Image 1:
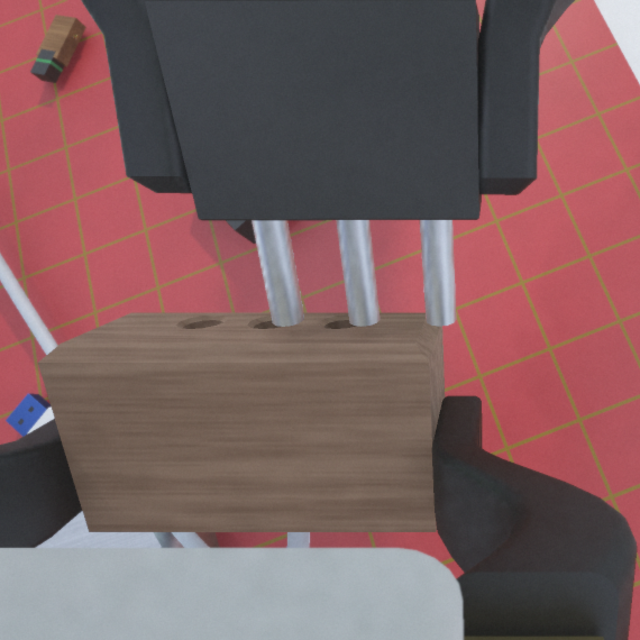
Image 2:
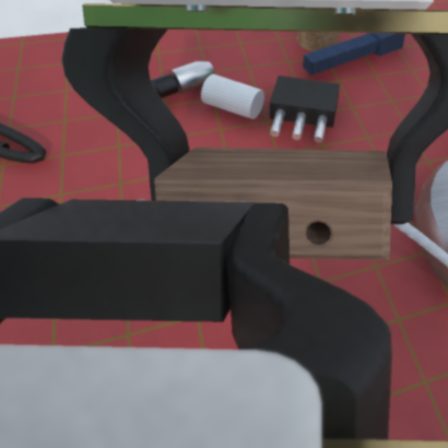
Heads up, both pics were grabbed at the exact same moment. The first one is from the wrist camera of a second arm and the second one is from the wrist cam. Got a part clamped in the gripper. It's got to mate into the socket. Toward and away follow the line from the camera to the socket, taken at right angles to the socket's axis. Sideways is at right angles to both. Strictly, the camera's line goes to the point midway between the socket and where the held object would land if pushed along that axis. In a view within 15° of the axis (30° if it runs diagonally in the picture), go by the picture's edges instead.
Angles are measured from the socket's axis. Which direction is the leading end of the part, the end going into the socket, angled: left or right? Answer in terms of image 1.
right
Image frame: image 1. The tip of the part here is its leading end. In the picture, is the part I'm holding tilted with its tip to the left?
No
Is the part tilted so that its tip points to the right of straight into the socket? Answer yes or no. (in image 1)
yes
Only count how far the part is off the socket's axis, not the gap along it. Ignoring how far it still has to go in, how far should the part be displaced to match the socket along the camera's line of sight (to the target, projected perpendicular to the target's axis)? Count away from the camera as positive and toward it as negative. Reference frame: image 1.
+12.7 mm
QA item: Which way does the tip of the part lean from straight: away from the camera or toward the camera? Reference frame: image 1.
The tip leans 6° away from the camera.
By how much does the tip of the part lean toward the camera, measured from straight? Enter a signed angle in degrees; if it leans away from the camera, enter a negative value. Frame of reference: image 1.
-6°
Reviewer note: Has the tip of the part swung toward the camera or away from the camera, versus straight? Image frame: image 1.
The tip has swung 6° away from the camera.
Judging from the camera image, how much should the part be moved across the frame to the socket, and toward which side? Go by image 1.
14.3 mm toward the left
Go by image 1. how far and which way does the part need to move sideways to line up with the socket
14.3 mm left
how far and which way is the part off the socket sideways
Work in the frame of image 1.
14.3 mm right
